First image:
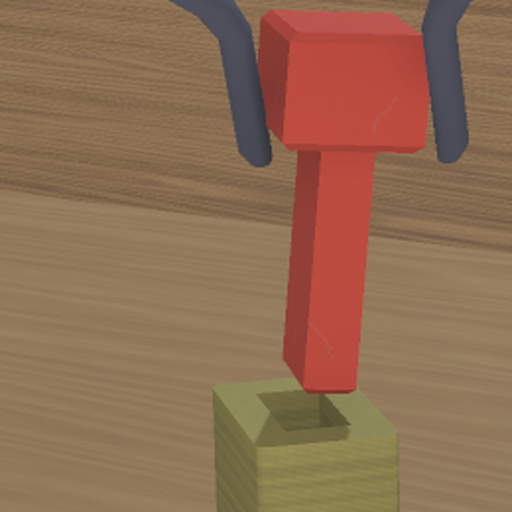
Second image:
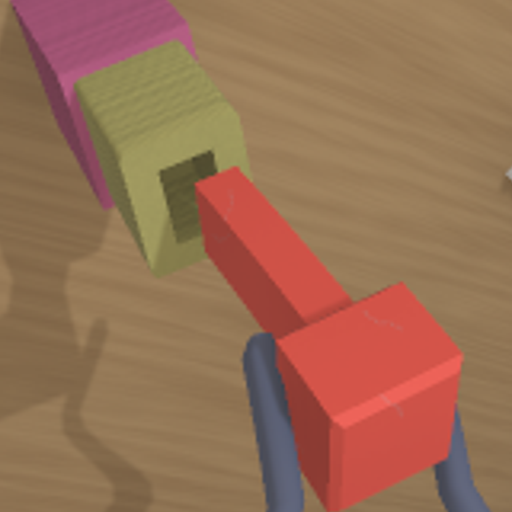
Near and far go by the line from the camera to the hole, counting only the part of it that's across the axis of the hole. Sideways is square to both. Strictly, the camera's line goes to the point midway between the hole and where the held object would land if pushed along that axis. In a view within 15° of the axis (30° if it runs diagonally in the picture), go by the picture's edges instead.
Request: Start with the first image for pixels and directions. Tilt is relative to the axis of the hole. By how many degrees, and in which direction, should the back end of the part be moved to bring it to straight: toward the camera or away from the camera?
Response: 2°, toward the camera
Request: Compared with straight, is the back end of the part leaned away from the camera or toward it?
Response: Away from the camera
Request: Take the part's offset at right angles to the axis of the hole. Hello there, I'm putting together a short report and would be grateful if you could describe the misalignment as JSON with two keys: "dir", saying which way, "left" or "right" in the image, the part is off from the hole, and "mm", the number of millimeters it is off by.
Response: {"dir": "right", "mm": 1.8}
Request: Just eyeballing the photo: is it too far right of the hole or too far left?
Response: It's too far right.
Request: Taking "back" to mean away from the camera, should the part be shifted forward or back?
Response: forward
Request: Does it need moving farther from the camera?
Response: No.
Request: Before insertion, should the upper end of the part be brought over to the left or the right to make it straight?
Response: left
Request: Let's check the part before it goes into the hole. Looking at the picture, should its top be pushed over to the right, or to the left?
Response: Left
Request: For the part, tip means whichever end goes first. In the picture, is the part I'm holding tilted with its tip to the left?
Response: Yes
